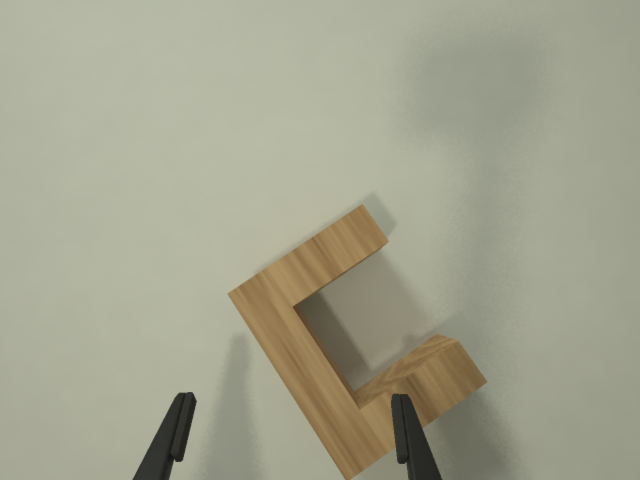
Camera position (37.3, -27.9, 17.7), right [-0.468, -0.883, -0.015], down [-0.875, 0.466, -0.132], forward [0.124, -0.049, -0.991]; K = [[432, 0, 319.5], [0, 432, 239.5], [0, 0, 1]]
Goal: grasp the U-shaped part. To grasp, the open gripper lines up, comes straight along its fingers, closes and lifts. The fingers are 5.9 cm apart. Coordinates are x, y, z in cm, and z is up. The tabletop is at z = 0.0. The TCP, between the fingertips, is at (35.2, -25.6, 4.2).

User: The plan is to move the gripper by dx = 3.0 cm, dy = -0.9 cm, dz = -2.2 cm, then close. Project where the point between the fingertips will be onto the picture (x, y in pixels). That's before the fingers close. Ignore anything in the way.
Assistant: (281, 294)

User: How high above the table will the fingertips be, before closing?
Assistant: 2.0 cm

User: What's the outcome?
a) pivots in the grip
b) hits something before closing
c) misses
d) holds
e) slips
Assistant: d
